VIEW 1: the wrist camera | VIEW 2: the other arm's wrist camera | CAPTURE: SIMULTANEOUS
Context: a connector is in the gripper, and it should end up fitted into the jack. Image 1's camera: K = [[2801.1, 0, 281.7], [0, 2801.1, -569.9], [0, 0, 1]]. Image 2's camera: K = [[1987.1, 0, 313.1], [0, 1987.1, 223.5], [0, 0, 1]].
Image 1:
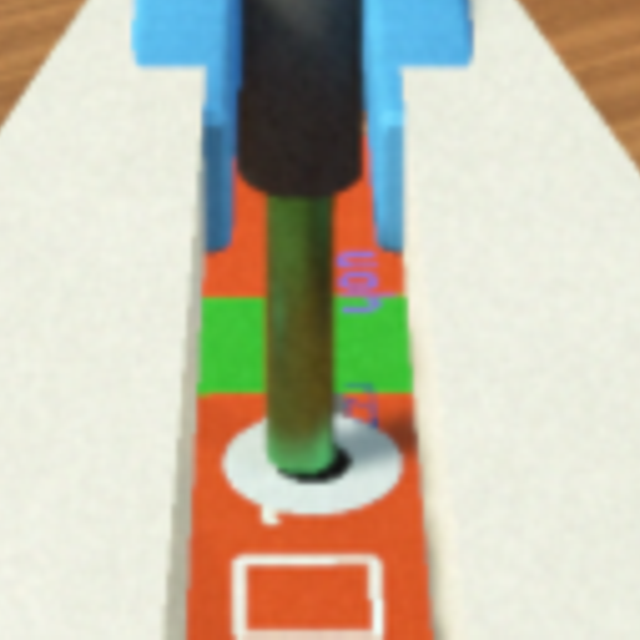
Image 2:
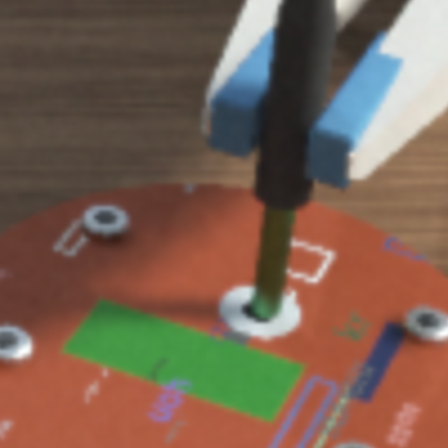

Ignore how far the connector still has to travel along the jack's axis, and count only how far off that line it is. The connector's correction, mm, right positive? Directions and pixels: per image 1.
0.7 mm
